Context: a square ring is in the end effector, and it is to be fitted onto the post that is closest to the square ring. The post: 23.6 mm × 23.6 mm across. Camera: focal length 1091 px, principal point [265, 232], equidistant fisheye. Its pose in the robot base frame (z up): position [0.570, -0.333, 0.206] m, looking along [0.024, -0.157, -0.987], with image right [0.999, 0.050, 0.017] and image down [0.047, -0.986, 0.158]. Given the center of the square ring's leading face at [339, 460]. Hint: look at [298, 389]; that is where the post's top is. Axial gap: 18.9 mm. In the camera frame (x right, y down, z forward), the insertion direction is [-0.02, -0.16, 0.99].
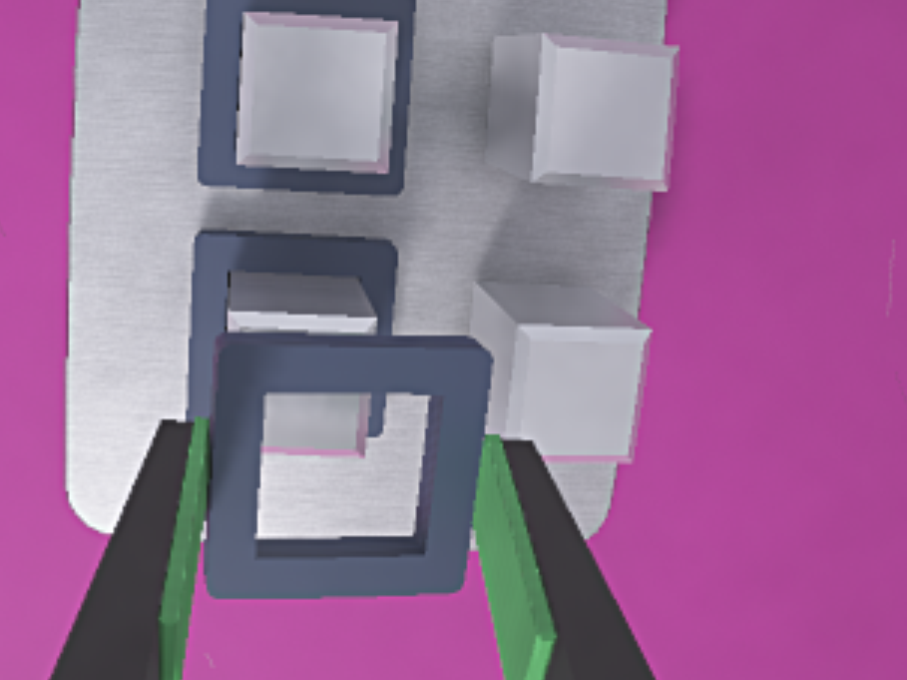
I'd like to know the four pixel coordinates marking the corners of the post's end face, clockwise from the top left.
[239, 326], [365, 332], [355, 450], [233, 444]

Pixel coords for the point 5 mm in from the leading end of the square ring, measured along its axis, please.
[346, 473]

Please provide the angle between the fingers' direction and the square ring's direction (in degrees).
14 deg

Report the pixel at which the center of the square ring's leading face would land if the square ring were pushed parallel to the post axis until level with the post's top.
[330, 418]

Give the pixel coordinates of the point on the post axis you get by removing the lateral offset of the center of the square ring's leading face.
[304, 429]

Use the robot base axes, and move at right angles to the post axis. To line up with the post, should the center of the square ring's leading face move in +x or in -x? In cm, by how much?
-x, 0.53 cm

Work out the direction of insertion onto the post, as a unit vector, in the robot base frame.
[0.00, 0.00, -1.00]

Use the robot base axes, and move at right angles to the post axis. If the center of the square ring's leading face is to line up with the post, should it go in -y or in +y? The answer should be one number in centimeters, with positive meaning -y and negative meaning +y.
-0.45

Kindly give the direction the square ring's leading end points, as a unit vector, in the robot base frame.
[-0.11, 0.02, -0.99]

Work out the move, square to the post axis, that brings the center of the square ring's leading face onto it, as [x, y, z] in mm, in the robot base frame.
[-5.3, 4.5, 0.0]

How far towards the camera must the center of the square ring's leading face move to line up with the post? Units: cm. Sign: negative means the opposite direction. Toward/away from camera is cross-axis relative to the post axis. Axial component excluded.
+0.57

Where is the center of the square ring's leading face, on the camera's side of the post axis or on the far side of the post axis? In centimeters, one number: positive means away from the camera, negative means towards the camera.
+0.57

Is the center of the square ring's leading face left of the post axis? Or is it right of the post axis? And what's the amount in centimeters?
Right, 0.40 cm

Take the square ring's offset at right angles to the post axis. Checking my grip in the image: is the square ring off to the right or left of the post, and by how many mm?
Right, 4.0 mm
